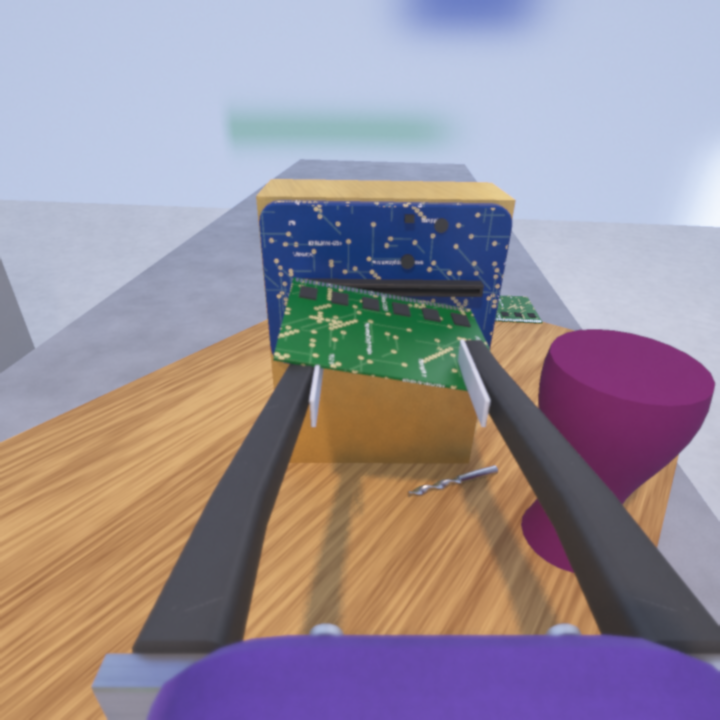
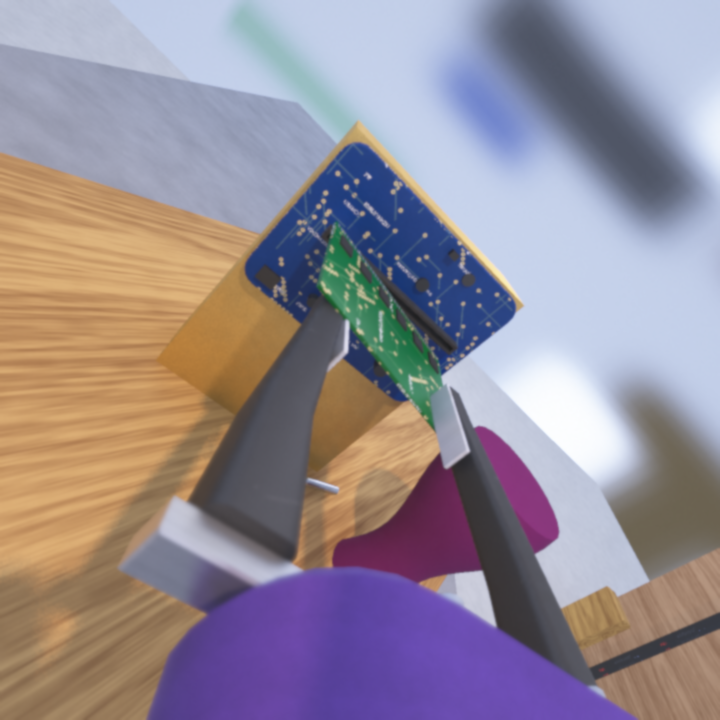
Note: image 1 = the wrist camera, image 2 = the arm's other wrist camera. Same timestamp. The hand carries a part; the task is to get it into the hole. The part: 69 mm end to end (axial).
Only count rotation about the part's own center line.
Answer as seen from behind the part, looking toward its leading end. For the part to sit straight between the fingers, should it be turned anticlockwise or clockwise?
anticlockwise
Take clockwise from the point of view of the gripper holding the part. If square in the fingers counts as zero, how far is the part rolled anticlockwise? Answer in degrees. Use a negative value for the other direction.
-12
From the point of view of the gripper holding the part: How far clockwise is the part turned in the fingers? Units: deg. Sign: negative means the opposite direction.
12
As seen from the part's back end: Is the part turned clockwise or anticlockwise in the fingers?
clockwise
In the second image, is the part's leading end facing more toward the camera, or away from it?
away
